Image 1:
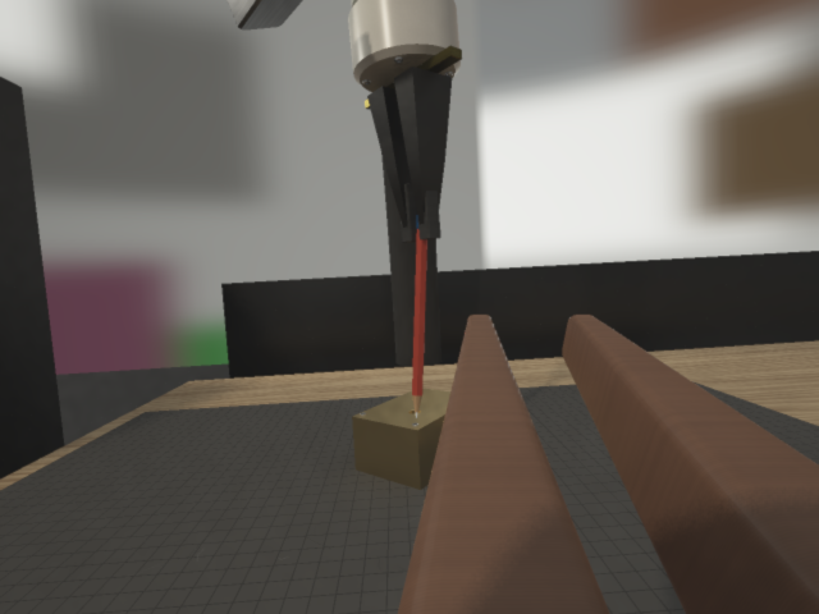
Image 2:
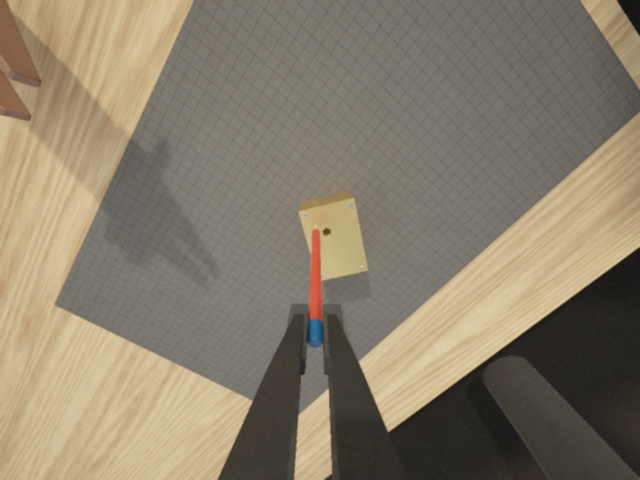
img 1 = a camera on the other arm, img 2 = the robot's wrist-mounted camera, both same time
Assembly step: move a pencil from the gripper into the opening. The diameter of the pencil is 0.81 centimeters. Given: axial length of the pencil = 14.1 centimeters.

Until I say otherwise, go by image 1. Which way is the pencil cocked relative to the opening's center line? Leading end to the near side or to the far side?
Near side
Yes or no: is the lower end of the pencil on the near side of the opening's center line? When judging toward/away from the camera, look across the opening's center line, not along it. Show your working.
Image 1: leading end at (416, 417), opening at (414, 411)
Image 2: leading end at (315, 225), opening at (326, 232)
Let g be the gap along the axis, d the offset away from image 1's camera, and s the offset to the right in image 1
s ≈ 1.2 mm
In image 1 it looks -3.9 mm out along the axis: 0.95 g + 0.31 d = -3.9
In image 2 it looks -10.1 mm across the axis (right is positive): 0.7 d - 0.72 s = -10.1
Solving: g = 0.2 mm, d = -13.2 mm
So: Yes
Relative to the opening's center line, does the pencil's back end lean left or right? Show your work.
Leading end at (416, 417)
50 mm back along its center line: (418, 343)
If it were straight, that would be at (412, 344)
The difference has a component of 6.4 px right
At about 1.5 px/mm, that's 6.4 / 1.5 = 4.3 mm
Its back end leans asin(4.3 / 50) = 5° that way, so its leading end points left
So: Right
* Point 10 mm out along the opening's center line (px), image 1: (413, 397)
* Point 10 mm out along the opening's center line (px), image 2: (327, 235)
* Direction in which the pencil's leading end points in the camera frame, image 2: [-0.01, -0.48, 0.88]
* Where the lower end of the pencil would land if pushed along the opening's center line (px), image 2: (315, 225)
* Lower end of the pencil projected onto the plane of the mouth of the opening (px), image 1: (416, 418)
